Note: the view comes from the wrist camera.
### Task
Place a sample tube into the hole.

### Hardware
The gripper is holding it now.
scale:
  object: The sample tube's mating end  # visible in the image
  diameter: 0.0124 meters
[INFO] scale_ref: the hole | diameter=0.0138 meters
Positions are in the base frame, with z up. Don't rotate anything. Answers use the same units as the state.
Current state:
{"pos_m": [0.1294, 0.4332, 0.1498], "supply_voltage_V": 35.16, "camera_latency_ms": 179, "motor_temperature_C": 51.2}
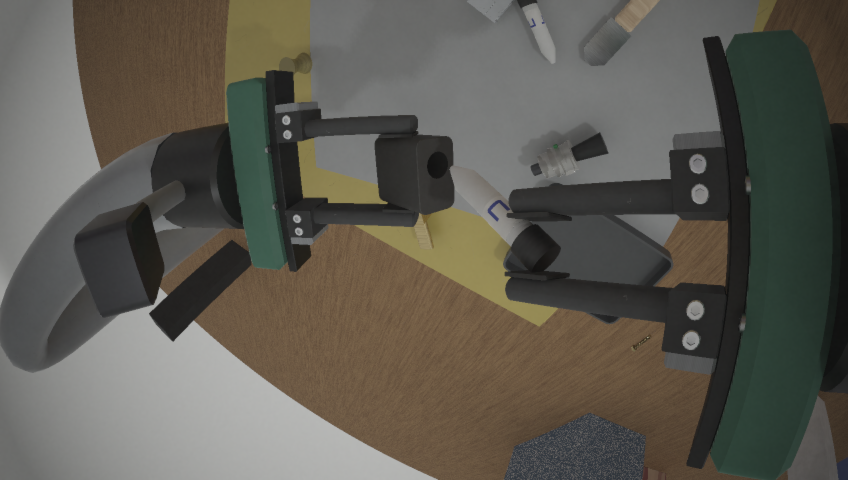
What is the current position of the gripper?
[0.1294, 0.4332, 0.1498]
